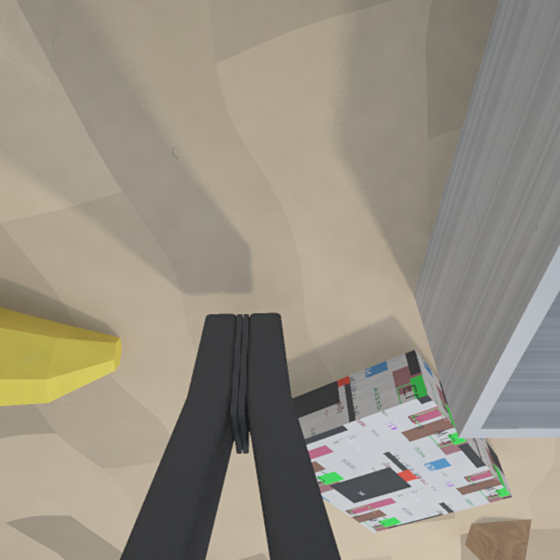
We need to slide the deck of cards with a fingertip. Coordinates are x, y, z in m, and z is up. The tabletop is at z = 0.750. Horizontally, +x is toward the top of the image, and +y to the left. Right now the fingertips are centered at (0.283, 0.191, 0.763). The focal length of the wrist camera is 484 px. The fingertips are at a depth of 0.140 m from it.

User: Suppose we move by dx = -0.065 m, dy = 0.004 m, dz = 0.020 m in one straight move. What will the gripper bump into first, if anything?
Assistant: Nothing
